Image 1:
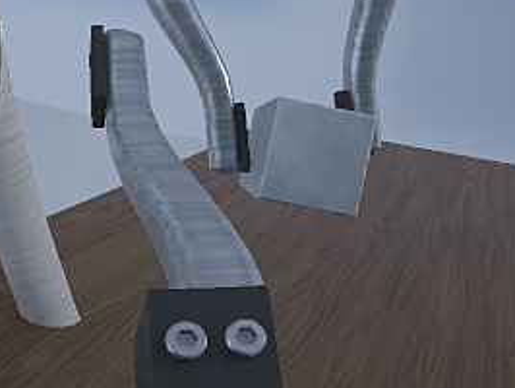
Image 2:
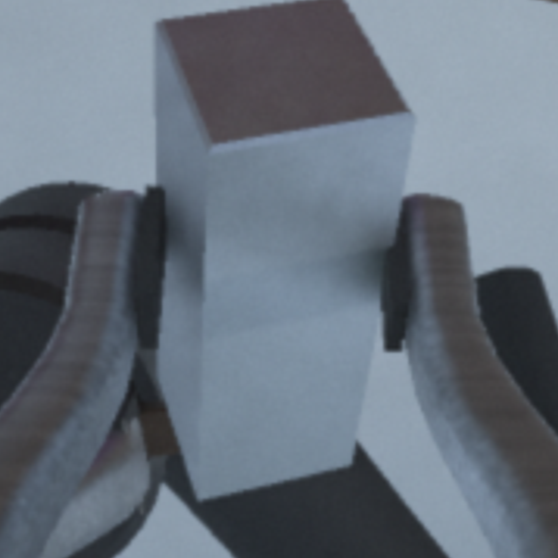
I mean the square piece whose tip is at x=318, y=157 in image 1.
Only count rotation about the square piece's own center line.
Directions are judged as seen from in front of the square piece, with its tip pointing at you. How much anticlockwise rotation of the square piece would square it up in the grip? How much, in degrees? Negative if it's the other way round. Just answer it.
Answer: +18
